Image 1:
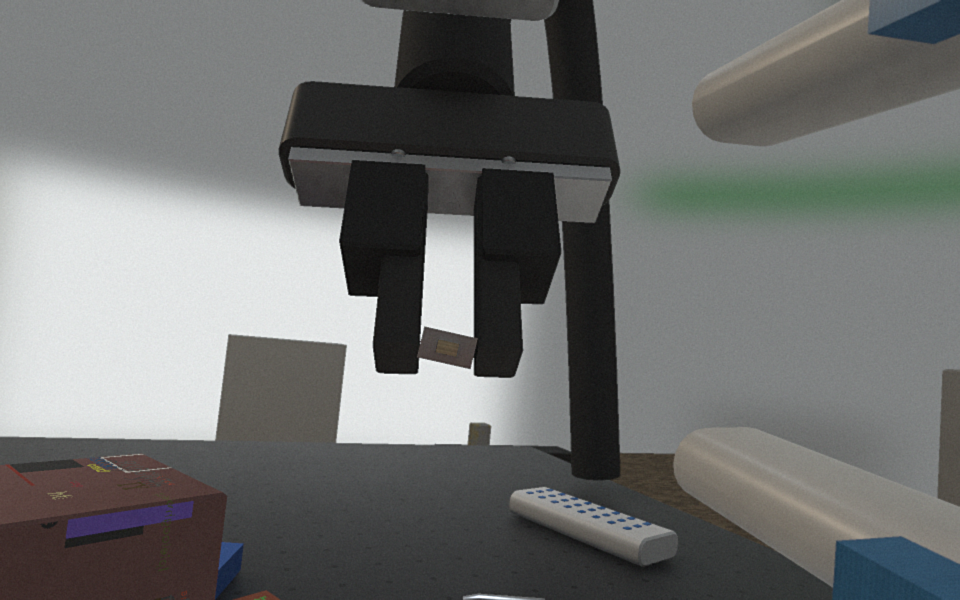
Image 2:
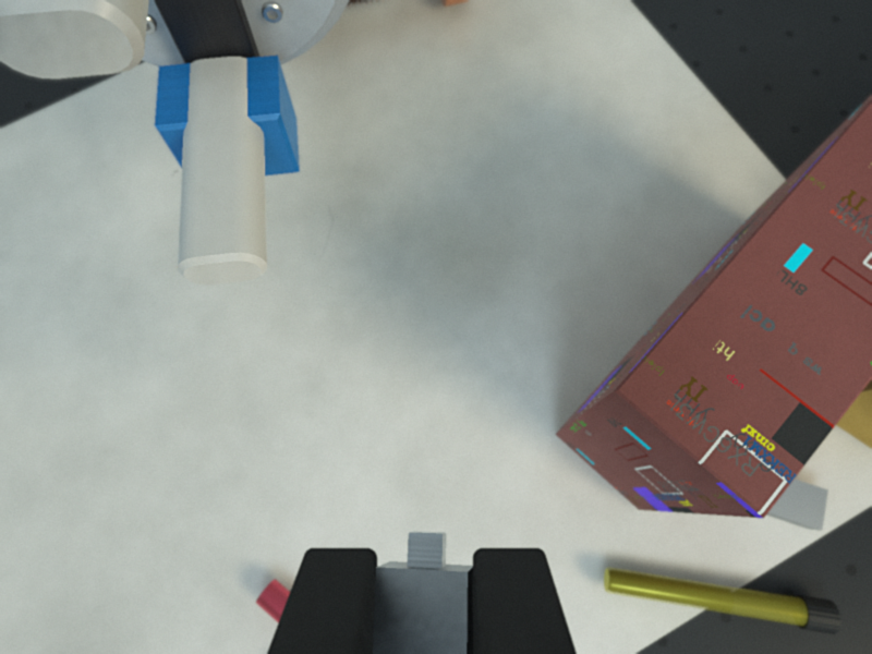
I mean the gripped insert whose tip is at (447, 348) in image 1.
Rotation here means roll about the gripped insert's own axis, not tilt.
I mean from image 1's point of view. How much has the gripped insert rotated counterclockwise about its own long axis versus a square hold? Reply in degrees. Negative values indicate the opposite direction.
-10
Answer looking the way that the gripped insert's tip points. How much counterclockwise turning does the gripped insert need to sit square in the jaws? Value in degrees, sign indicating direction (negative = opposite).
-10
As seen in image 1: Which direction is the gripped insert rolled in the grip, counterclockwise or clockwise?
Clockwise
